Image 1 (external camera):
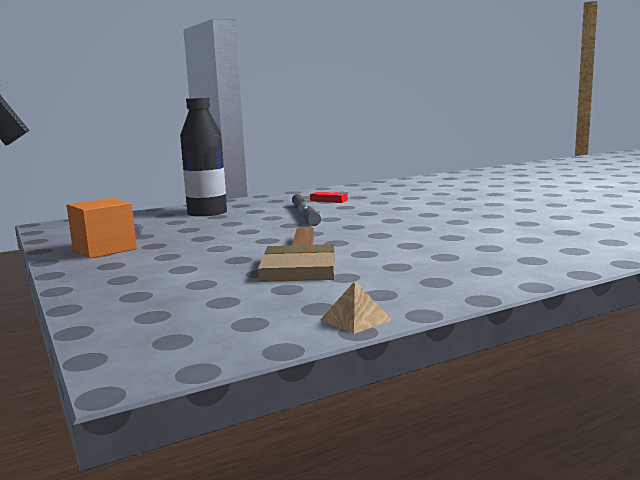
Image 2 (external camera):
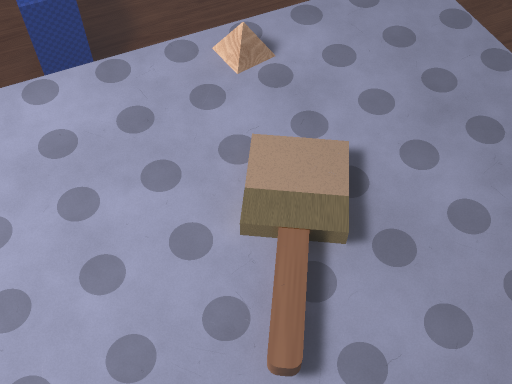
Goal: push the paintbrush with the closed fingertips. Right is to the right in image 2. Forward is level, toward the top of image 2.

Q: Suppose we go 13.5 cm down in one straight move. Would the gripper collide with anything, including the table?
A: Yes.
